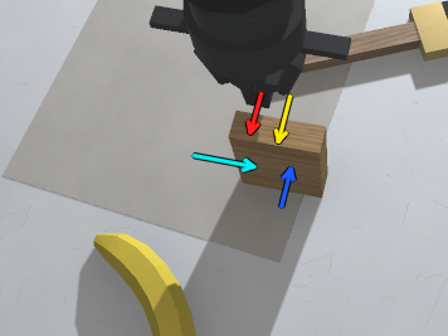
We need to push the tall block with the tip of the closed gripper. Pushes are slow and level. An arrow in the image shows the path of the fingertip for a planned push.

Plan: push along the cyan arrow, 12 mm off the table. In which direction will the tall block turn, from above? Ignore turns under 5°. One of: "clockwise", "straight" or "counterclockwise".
straight

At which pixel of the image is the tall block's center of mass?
[281, 156]
